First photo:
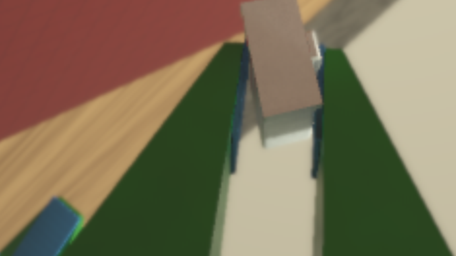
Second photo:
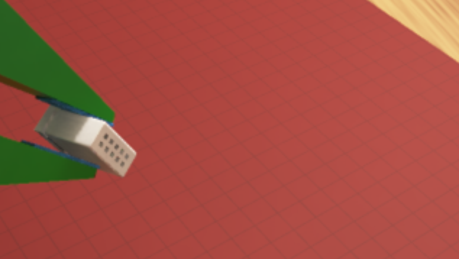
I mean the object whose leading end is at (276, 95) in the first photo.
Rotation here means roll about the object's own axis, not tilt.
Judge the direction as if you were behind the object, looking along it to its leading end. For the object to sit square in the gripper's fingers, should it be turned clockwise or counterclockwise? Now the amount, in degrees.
clockwise, 17 degrees
